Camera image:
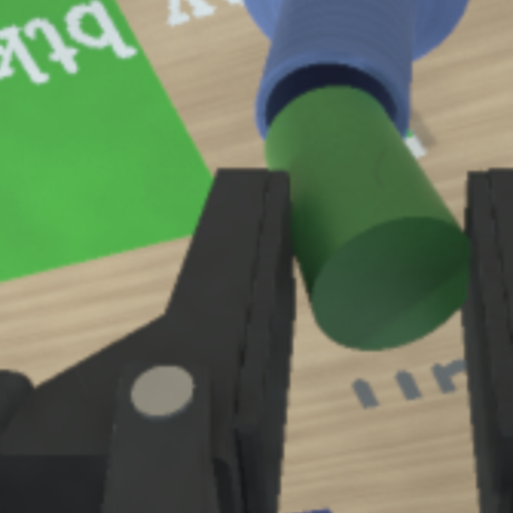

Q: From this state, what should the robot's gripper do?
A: Tilt the gripped plug's back end 21 degrees left and 4 degrees to the far side, pivoting on its tip. Then guide it straight in.
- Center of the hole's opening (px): (331, 119)
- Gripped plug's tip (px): (327, 141)
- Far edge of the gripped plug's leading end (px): (320, 193)
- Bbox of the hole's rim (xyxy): [264, 62, 398, 171]
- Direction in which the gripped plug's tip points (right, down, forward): [-0.28, -0.48, 0.83]
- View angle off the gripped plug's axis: 39 degrees
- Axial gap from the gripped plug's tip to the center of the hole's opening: 0.45 cm
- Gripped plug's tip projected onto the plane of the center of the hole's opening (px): (330, 118)
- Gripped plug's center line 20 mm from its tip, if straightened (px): (308, 263)
